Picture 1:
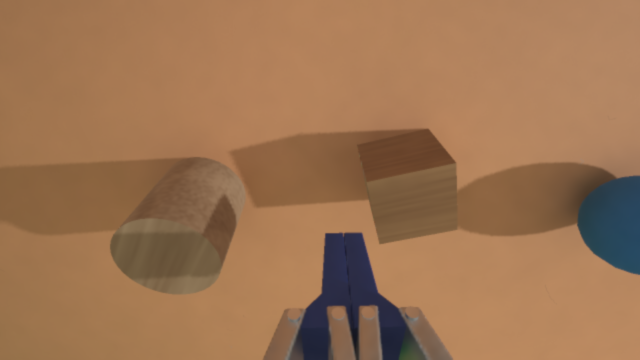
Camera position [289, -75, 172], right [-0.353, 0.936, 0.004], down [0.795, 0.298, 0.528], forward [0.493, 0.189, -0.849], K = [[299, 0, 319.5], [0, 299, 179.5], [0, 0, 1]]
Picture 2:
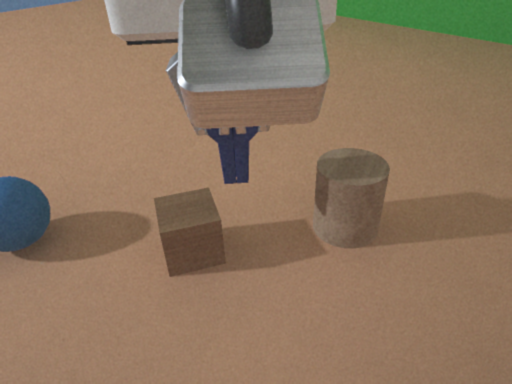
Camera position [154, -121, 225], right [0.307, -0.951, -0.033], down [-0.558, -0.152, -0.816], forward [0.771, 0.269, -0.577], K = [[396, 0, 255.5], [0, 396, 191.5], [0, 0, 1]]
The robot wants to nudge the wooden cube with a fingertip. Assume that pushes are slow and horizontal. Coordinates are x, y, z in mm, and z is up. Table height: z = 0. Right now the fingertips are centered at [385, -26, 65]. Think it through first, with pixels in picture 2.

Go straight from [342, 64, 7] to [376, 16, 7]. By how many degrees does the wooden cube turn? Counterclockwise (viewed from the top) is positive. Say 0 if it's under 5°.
Center of mass: [189, 230]
Path: [118, 247] to [190, 231]
Looking along the push, its line passes 17 mm left of the center of mass.
Pushing on the left turns it clockwise.
Answer: -44
